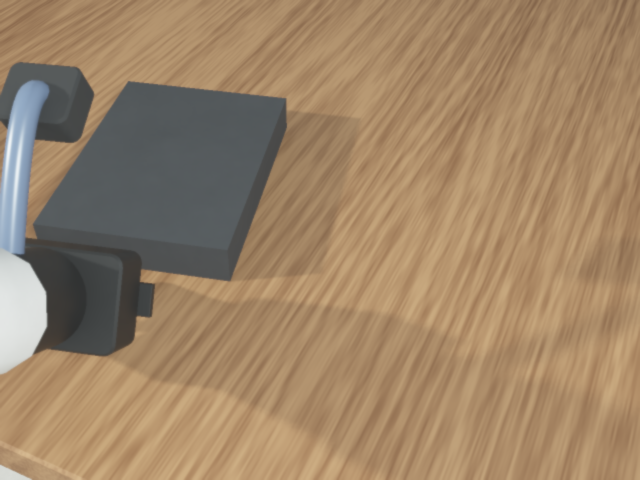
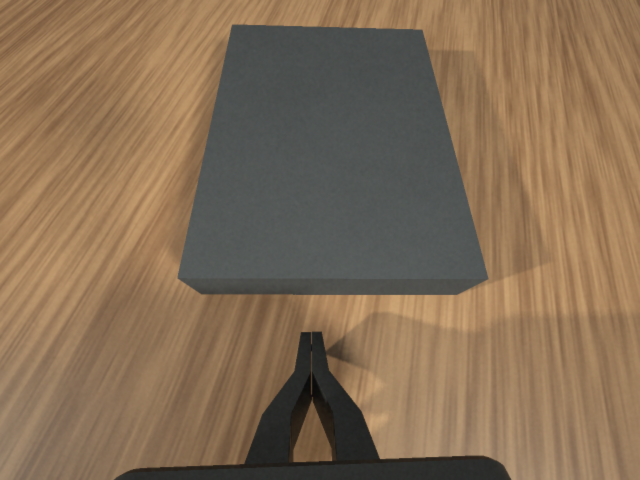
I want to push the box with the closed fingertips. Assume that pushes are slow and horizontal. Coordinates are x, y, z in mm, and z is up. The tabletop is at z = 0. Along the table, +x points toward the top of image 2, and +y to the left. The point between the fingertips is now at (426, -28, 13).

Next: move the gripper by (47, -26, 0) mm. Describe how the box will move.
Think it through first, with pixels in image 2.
The push goes from (311, 346) to (361, 253).
In image 2, it goes mostly up.
The center of mass is at (329, 141).
The push's line passes right of the center of mass.
Pushing up, right of the center of mass, turns it counterclockwise.
Answer: It slides, and turns counterclockwise by about 5° (seen from above).

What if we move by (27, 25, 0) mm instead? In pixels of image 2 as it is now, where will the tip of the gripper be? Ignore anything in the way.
(263, 289)

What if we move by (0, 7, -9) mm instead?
(296, 347)

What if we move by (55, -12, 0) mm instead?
(334, 239)
